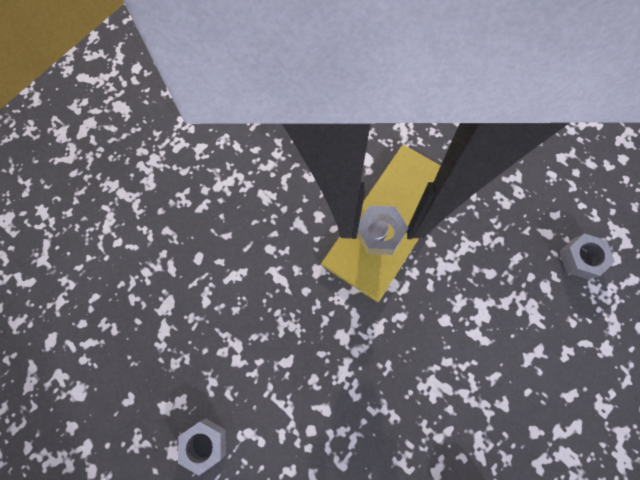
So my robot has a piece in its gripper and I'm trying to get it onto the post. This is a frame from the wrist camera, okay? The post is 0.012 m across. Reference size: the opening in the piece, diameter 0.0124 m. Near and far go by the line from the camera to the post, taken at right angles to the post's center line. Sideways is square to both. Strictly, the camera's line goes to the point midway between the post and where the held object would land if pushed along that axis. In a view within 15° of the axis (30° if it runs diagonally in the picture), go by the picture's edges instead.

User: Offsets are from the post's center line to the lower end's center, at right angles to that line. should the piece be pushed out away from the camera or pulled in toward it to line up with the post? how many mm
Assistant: pushed out away from the camera, 5 mm
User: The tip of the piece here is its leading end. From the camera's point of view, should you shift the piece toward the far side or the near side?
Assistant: The far side
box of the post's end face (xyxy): [364, 215, 388, 238]
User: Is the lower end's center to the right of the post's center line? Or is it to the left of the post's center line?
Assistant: right
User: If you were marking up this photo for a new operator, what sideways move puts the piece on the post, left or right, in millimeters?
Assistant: Left, 3 mm
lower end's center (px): (380, 234)
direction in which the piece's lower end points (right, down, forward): [0.08, 0.27, 0.96]
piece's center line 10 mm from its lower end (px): (382, 227)
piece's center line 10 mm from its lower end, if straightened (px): (383, 227)
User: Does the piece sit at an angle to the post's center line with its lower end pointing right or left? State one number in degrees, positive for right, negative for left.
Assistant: 3
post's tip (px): (376, 227)
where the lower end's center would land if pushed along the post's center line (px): (378, 238)
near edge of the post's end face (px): (372, 237)
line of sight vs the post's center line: 19°
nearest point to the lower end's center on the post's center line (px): (378, 222)
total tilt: 3°
